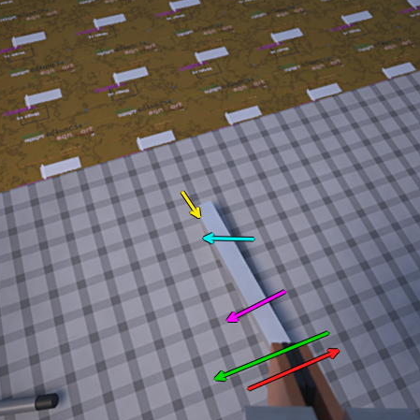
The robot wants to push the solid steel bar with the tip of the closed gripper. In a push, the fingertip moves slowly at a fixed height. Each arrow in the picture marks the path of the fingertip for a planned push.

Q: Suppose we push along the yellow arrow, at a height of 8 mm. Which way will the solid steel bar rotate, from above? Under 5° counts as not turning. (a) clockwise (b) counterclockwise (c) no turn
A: c
